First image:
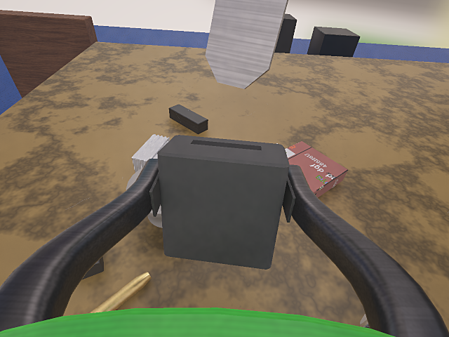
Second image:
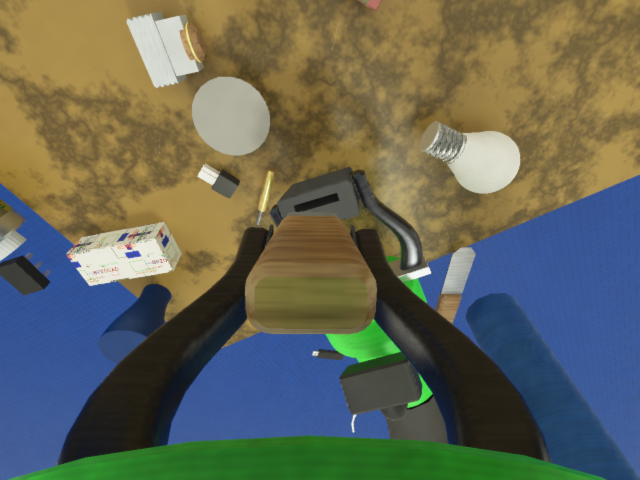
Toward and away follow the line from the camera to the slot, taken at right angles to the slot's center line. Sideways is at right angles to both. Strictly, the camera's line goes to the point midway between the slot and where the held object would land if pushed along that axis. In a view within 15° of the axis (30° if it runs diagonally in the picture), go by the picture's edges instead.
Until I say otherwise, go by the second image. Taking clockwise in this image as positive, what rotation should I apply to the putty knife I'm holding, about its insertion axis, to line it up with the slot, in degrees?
-19°
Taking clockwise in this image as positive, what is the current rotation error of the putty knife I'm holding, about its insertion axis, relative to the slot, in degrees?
+19°
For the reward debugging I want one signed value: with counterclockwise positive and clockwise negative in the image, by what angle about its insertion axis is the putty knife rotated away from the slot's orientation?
-19°
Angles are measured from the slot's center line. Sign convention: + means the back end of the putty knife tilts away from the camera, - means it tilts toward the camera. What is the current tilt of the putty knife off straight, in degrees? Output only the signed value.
-11
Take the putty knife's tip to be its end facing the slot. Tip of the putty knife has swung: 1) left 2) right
1
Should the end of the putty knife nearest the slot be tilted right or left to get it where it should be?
right
